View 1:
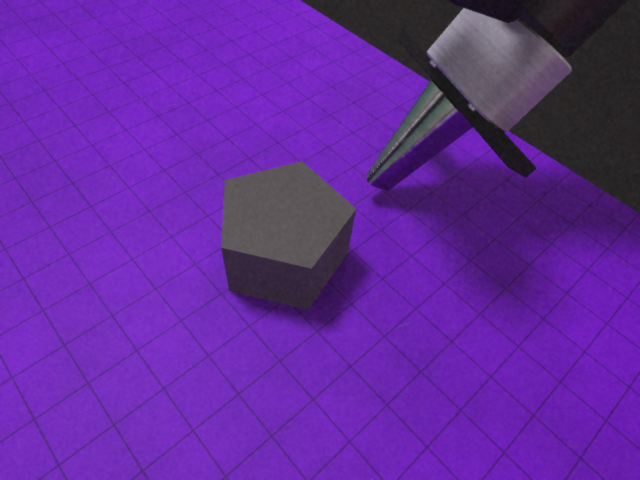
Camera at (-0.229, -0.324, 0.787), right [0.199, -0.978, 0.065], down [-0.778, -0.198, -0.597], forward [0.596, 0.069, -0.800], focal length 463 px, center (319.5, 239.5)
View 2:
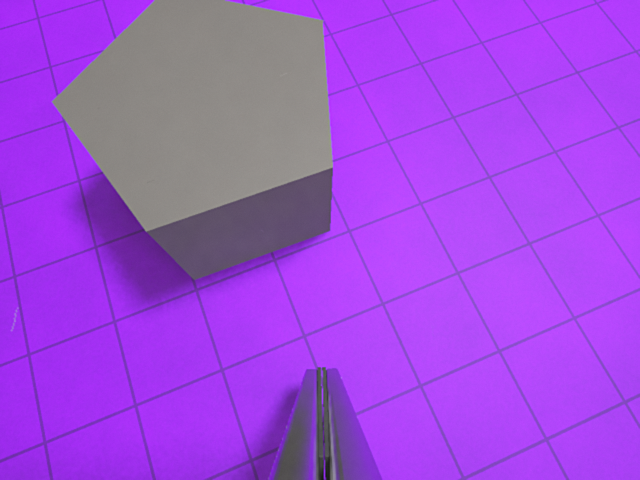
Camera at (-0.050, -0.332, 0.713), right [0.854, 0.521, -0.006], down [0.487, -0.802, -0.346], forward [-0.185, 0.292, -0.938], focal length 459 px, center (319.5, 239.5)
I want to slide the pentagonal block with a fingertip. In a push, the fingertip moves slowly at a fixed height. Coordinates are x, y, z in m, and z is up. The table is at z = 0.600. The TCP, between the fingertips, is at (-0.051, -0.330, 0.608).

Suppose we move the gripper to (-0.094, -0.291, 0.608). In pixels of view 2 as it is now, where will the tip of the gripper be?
(260, 171)

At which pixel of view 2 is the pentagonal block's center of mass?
(221, 139)

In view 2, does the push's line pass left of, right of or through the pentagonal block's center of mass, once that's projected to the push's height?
Right of it

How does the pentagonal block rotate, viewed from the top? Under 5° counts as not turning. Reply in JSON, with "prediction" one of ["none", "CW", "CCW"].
{"prediction": "CCW"}
